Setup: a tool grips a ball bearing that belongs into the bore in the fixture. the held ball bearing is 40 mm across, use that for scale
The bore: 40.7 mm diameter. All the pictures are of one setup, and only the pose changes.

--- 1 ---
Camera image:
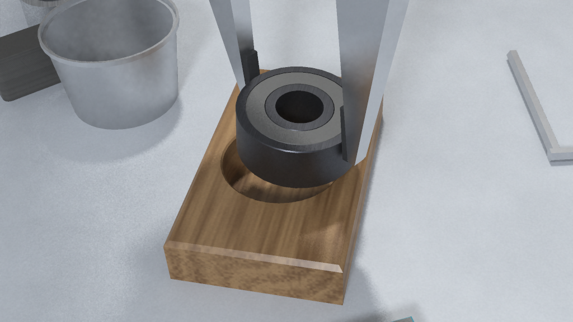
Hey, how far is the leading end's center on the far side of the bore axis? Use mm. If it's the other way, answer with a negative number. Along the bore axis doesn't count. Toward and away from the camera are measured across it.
-3
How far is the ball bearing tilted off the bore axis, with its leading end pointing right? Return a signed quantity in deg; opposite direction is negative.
-4
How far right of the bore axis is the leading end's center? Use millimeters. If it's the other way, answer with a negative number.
+5
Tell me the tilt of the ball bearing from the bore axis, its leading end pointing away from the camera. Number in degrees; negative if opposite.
+4
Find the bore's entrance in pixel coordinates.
x=282, y=158
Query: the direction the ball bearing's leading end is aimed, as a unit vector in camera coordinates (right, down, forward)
[-0.03, 0.69, 0.72]

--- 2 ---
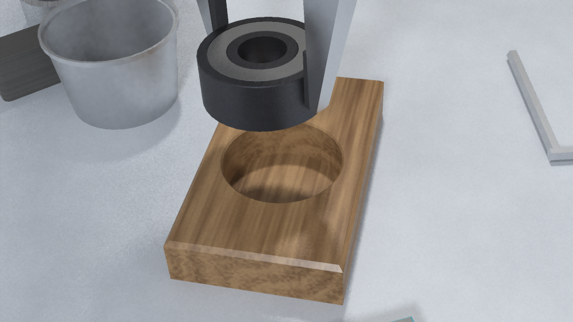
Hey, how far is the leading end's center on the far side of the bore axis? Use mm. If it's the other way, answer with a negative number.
+2
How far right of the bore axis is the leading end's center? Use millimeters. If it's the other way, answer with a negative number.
-4
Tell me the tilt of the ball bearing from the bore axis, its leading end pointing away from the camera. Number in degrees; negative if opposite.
-2
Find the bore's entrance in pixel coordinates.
x=282, y=158
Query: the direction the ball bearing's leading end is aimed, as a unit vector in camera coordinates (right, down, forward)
[0.04, 0.76, 0.64]

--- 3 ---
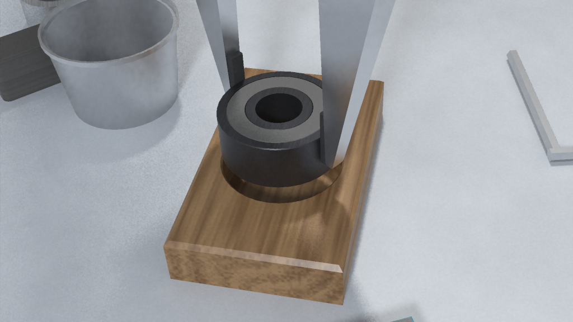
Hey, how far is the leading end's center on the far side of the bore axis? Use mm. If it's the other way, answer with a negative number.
0
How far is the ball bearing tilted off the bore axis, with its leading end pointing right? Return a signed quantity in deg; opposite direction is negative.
0
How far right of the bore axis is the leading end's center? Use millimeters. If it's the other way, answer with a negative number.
0
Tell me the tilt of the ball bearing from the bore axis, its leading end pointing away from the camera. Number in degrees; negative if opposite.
0
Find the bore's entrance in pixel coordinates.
x=282, y=158
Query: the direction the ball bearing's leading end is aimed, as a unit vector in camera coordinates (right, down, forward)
[0.04, 0.74, 0.68]

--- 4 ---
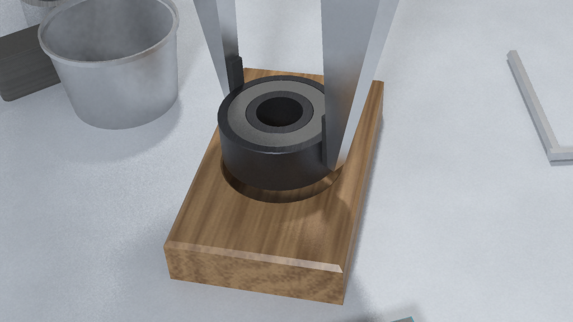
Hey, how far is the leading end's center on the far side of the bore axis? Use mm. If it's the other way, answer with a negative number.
0
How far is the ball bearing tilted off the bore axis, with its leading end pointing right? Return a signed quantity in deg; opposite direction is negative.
0
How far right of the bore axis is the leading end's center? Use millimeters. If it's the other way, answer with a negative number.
0
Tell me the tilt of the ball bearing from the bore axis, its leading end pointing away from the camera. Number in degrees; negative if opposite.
0
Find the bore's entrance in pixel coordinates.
x=282, y=158
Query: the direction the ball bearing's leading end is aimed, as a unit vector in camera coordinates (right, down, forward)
[0.04, 0.74, 0.68]

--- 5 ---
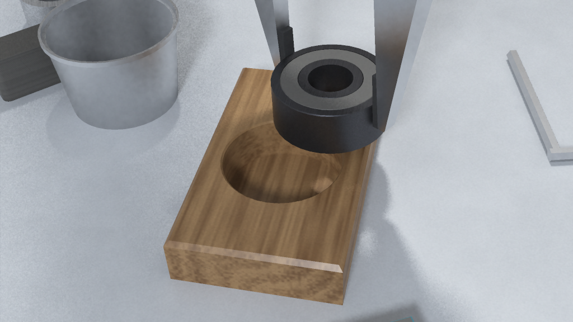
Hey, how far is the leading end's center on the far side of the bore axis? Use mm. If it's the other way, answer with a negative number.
+15
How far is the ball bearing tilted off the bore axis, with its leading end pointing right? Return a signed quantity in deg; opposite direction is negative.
0
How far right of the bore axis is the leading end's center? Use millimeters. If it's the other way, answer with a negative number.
+17
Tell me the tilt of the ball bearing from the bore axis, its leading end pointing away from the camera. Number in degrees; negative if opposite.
0
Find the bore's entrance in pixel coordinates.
x=282, y=158
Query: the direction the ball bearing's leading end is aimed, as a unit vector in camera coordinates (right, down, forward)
[0.04, 0.73, 0.68]

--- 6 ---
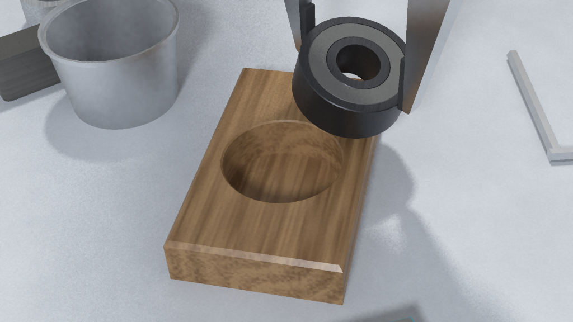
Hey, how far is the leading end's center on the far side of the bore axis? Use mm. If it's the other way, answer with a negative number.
+23
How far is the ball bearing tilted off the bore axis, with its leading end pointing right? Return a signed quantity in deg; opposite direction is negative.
-11
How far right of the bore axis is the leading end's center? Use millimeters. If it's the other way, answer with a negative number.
+23
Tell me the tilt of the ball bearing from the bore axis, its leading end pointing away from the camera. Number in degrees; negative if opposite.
+17
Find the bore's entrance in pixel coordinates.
x=282, y=158
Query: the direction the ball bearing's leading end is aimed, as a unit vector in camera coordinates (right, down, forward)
[-0.15, 0.50, 0.85]

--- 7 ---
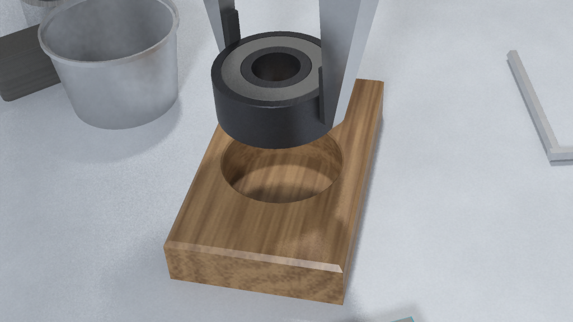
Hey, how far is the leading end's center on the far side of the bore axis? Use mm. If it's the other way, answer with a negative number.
0
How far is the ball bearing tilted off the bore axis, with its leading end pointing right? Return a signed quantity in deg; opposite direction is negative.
0
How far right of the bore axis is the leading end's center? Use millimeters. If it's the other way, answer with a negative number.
0
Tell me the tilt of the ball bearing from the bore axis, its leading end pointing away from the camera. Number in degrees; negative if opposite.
0
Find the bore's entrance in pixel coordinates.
x=282, y=158
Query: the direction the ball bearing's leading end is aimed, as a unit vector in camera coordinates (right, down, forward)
[0.05, 0.74, 0.67]

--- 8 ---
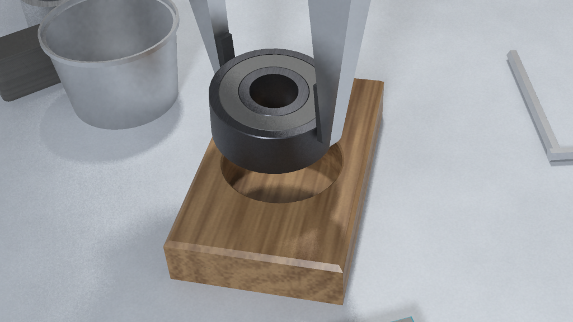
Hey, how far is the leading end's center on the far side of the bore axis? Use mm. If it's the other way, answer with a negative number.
-2
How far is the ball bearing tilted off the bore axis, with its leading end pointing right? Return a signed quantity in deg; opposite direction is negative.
-3
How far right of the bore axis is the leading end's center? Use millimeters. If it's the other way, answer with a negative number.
-2
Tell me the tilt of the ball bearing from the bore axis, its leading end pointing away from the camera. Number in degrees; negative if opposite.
+7
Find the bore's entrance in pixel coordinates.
x=282, y=158
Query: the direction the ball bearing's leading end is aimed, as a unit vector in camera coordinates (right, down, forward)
[-0.02, 0.66, 0.76]
